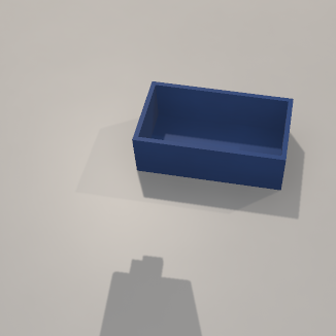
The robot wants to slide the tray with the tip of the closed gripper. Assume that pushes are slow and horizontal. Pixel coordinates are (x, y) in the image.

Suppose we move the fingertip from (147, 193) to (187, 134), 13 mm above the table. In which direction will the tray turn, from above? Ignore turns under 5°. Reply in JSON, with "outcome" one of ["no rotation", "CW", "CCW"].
{"outcome": "CW"}
